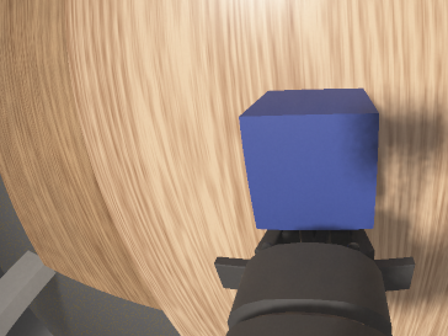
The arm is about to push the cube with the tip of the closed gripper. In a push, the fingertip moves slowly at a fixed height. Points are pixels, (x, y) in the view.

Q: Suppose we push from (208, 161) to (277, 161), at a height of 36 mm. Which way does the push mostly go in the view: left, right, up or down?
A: right

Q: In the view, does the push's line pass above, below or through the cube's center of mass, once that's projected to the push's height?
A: Through it

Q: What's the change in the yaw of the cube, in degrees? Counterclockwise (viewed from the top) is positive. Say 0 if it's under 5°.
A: 0
